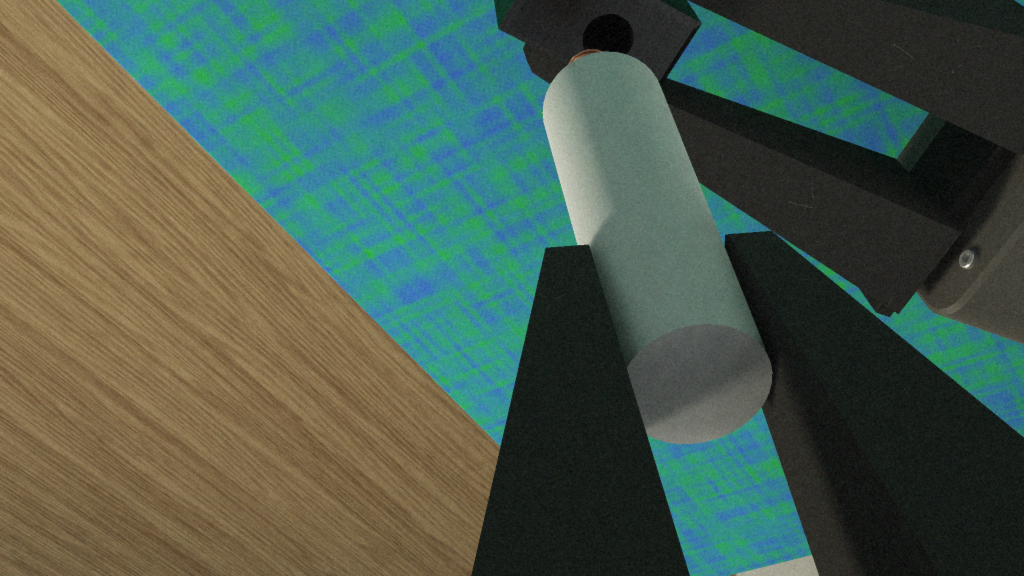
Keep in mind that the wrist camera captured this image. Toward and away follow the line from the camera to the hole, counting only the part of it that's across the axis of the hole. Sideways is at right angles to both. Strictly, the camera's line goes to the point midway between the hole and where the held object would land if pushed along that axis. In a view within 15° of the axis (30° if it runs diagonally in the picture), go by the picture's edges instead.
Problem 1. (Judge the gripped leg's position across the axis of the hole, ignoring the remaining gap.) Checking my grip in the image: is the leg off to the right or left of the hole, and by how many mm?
Left, 5.8 mm

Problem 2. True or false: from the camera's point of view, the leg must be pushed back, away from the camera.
True
